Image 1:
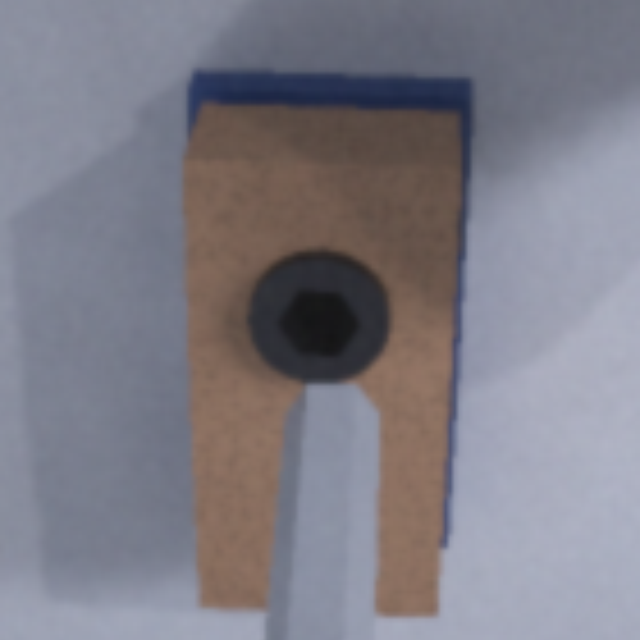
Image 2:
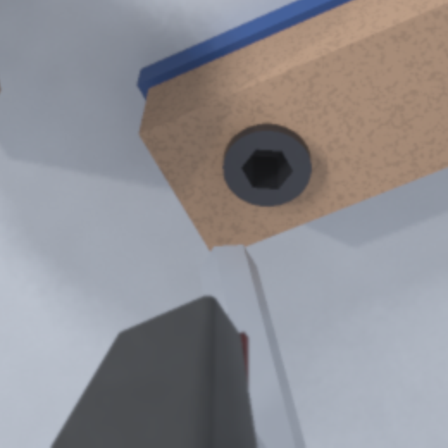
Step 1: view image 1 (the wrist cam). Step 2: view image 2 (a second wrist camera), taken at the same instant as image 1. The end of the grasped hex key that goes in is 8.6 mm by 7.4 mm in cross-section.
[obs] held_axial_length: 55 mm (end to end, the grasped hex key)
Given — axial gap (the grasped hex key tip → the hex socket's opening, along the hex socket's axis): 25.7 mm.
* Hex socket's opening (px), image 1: [318, 323]
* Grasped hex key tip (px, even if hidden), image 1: [333, 410]
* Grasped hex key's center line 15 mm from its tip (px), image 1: [325, 530]
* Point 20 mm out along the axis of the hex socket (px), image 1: [307, 424]
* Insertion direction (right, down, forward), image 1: [0.00, -0.37, 0.93]
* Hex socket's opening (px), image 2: [267, 169]
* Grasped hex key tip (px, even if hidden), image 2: [227, 265]
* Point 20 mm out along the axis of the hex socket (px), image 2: [267, 242]
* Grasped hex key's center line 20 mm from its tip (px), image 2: [247, 354]
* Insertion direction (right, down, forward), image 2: [0.01, -0.38, 0.92]
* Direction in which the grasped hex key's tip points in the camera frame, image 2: [-0.15, -0.30, 0.94]
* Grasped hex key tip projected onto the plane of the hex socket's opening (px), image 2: [232, 169]
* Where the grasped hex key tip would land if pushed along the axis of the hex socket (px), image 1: [344, 280]
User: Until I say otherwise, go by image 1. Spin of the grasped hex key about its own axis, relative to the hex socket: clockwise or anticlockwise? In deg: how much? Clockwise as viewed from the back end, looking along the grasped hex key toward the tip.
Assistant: 2.0° anticlockwise
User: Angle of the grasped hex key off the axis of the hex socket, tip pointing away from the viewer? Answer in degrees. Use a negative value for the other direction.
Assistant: -10.4
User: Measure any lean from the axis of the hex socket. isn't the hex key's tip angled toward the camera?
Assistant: yes
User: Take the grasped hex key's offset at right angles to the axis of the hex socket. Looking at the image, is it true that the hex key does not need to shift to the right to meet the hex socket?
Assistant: Yes
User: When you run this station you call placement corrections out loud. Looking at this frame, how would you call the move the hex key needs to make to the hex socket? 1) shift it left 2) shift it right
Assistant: 1
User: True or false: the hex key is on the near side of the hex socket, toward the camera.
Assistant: True
